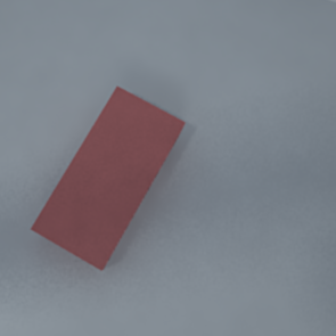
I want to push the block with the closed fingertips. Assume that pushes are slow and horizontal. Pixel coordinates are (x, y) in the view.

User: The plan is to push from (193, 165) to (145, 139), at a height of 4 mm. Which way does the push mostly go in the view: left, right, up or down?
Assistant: left

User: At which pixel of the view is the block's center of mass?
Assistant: (110, 178)

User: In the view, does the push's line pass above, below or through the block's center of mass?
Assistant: Above it

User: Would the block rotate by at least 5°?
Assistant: Yes
